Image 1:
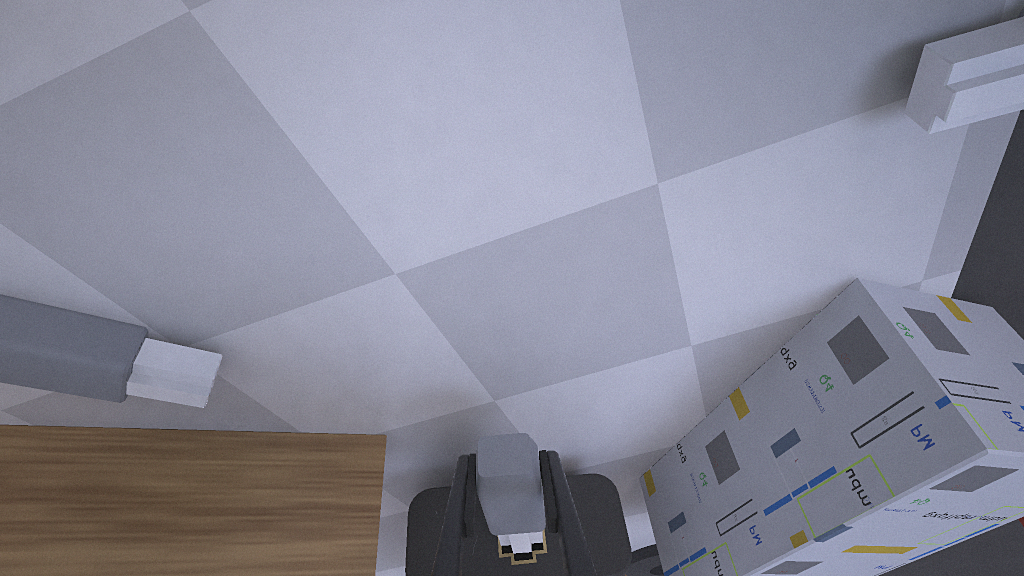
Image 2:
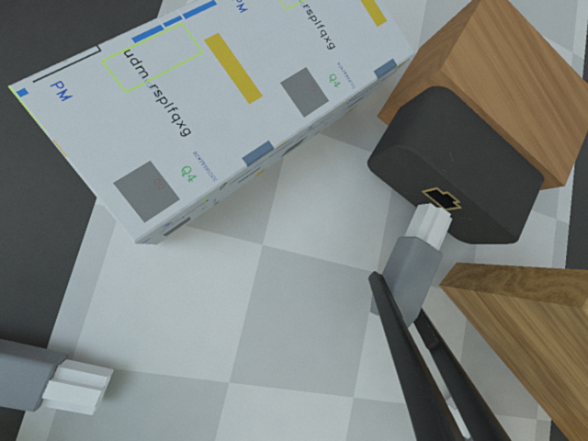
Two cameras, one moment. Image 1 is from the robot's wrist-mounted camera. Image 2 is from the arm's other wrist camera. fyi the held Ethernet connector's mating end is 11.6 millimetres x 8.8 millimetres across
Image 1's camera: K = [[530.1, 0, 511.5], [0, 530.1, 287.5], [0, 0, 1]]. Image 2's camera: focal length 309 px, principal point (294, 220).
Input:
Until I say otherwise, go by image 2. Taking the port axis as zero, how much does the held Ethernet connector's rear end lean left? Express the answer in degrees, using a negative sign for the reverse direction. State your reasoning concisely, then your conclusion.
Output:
Tip at (435, 211)
30 mm back along its center line: (405, 280)
If it were straight, that would be at (401, 277)
The difference has a component of 5.0 px right
At about 2.91 px/mm, that's 5.0 / 2.91 = 1.7 mm
Its rear end leans asin(1.7 / 30) = 3° that way, so its tip points left
So: -3

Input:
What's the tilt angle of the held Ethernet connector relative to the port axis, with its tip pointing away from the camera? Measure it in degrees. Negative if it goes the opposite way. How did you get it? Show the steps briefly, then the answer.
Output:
If it were straight, the held Ethernet connector would be seen about 63° from end-on
It's seen about 66° from end-on
Its rear end leans 66 - 63 = 3° away from the camera, so its tip points towards the camera
So: -3
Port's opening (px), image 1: (521, 539)
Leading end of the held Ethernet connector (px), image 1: (521, 532)
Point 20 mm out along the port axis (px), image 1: (521, 512)
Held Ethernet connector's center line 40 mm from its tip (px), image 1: (507, 467)
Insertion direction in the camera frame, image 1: [0.01, 0.69, 0.72]
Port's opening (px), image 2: (441, 199)
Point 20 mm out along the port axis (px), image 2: (419, 241)
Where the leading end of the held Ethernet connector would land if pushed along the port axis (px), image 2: (441, 199)
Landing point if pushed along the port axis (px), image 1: (521, 539)
